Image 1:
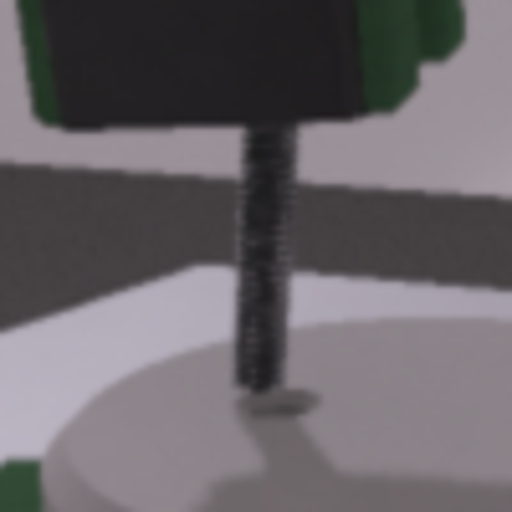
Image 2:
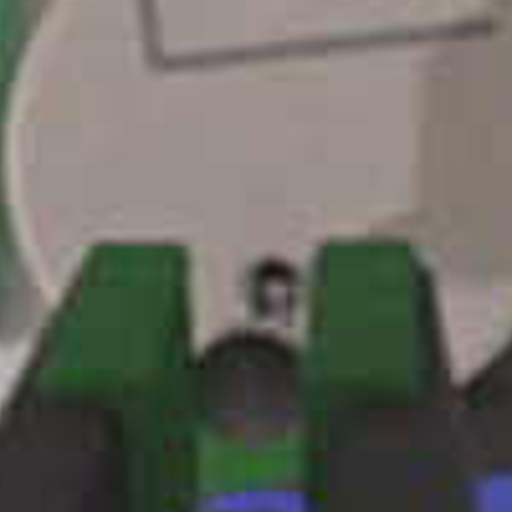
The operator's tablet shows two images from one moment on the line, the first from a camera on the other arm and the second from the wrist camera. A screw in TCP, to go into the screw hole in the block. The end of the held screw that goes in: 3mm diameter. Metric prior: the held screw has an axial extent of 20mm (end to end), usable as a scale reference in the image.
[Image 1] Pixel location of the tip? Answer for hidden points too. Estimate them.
(257, 384)
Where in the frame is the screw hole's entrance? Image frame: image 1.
(278, 402)
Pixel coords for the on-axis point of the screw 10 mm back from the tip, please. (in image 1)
(267, 197)
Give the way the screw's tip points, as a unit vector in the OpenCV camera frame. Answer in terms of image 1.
[-0.10, 0.93, 0.35]
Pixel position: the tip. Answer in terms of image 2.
(274, 303)
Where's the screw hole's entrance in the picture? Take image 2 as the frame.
(273, 283)
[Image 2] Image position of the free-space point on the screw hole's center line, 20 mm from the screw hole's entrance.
(251, 402)
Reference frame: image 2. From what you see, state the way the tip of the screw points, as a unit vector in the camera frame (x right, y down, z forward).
[-0.01, -0.19, 0.98]
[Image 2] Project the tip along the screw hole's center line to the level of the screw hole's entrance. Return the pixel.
(275, 298)
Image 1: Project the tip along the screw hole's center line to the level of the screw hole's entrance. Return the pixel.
(258, 402)
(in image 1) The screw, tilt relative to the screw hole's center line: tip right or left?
Left
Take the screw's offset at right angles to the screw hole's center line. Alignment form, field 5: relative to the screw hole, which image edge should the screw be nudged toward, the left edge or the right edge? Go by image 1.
Right edge
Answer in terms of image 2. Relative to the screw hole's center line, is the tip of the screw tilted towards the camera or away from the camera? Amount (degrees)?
6° away
